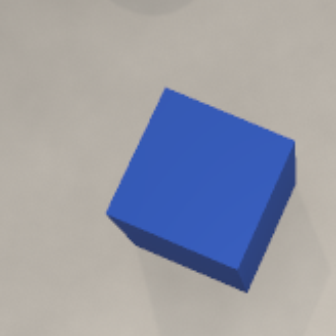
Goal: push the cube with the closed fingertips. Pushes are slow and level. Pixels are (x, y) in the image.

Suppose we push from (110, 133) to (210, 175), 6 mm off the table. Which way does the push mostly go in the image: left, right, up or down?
right

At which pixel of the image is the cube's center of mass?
(209, 197)

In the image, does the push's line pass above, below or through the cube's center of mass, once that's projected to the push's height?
Above it

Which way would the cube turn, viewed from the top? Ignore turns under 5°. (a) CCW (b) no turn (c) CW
c
